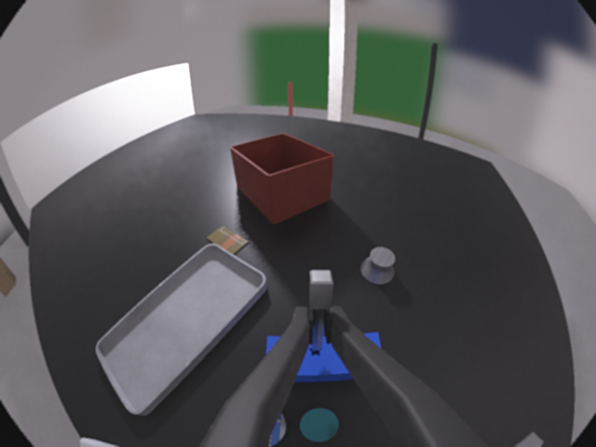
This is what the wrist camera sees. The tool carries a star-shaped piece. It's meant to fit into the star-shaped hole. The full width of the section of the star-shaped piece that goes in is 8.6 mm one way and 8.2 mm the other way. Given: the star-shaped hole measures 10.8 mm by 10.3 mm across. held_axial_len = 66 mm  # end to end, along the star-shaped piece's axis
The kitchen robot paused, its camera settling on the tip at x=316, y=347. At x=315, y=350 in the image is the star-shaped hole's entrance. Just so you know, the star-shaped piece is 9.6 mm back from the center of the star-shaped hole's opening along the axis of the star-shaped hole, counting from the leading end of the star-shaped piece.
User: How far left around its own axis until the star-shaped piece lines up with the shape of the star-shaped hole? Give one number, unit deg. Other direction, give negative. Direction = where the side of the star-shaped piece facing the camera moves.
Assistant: -1

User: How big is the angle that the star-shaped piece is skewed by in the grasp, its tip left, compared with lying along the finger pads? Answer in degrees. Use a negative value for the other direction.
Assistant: 0

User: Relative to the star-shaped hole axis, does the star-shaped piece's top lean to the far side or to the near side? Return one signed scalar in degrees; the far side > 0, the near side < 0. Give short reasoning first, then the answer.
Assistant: If it were straight, the star-shaped piece would be seen about 18° from end-on
It's seen about 34° from end-on
Its top leans 34 - 18 = 16° to the far side, so its tip points to the near side
Answer: 16

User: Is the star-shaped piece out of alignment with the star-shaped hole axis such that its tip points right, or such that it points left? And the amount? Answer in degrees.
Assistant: right, 3°

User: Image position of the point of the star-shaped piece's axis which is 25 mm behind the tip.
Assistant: x=318, y=325

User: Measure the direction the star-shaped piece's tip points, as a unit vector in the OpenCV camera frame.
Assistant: [0.00, 0.93, 0.38]

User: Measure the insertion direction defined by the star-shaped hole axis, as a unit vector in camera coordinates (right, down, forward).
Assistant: [0.00, 0.77, 0.63]

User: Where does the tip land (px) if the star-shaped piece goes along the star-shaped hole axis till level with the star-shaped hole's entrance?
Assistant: x=315, y=350

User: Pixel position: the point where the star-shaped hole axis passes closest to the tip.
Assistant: x=316, y=347
